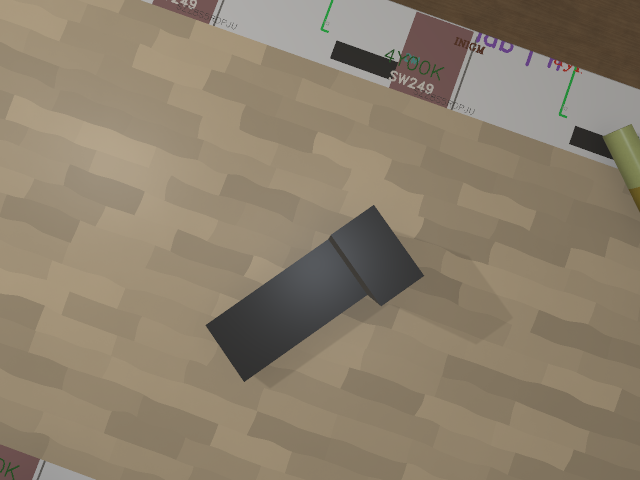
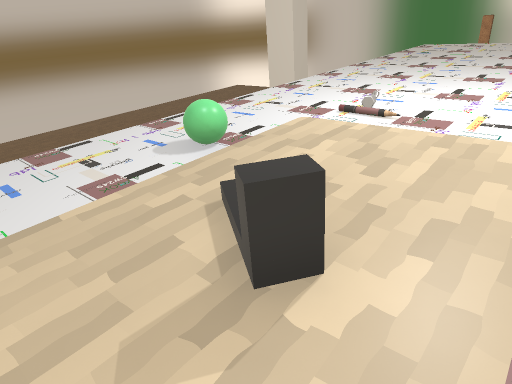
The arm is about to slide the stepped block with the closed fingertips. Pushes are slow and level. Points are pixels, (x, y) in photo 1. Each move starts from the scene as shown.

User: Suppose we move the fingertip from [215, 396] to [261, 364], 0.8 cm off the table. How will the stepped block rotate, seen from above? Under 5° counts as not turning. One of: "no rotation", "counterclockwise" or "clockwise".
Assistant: no rotation

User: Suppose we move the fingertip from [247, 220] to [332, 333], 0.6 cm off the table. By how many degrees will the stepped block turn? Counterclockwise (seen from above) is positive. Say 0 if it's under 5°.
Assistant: 59

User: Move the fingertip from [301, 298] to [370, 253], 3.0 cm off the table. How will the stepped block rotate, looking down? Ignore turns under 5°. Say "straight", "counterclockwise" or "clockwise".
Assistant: straight

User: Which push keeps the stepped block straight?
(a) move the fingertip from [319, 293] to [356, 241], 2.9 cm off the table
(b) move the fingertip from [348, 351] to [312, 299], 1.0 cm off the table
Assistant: (a)
